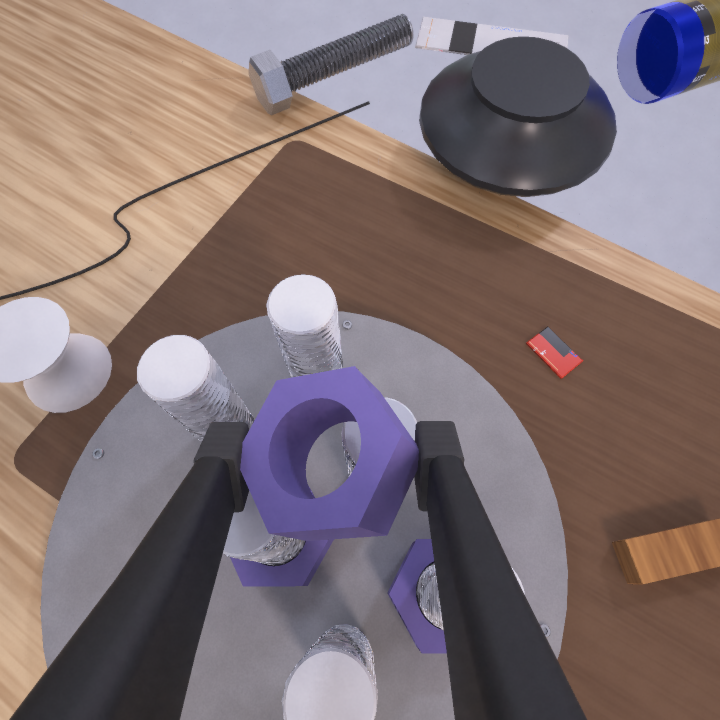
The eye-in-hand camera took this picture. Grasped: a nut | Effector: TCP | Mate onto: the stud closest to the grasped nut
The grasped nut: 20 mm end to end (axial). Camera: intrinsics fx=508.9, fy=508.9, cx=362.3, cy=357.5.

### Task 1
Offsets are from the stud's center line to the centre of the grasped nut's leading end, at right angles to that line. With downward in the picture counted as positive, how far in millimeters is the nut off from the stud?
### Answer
+11.5 mm
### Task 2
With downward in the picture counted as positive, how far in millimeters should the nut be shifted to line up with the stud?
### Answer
-11.5 mm
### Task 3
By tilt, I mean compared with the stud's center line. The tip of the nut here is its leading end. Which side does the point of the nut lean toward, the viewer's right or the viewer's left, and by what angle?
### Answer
The viewer's right, 21°
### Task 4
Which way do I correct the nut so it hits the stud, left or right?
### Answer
right
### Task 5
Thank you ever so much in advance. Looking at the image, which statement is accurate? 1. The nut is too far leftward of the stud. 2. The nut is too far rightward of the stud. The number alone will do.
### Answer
1
